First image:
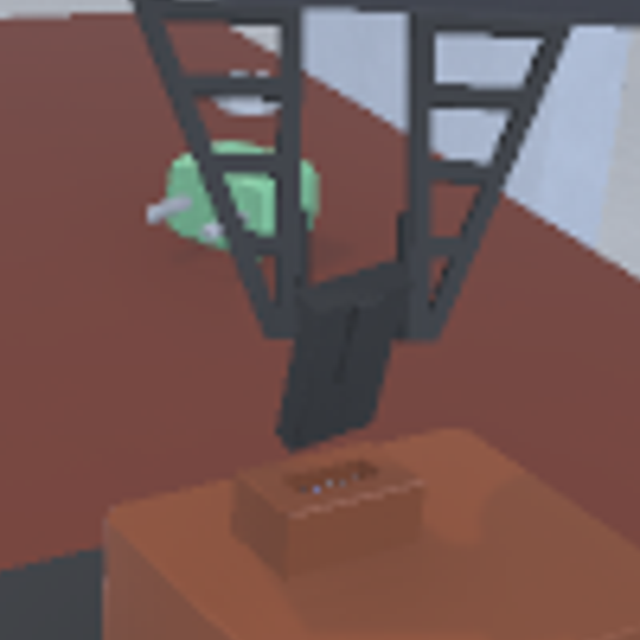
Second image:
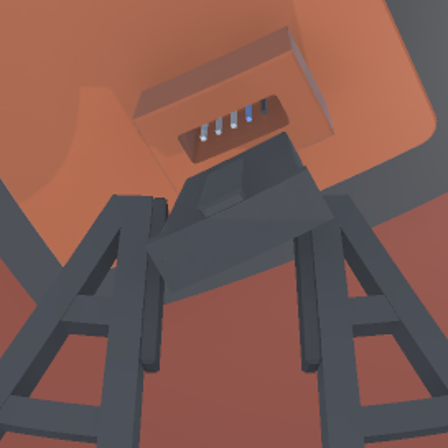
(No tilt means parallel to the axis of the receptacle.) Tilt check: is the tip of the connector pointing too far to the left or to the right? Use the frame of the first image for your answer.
left

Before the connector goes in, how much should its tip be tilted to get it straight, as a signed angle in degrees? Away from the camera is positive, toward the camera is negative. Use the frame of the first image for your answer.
-18°

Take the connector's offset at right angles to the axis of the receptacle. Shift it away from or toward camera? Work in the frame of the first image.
Toward

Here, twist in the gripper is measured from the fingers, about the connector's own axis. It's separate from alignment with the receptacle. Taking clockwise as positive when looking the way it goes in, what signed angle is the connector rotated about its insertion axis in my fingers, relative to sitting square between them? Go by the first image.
-27°

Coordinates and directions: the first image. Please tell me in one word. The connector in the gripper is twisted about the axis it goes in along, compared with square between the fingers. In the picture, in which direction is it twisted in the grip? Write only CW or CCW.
CCW

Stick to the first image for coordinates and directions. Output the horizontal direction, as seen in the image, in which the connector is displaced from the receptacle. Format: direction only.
left

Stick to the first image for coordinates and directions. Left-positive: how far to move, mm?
-1.9 mm

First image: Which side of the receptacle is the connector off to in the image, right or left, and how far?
Left, 1.9 mm
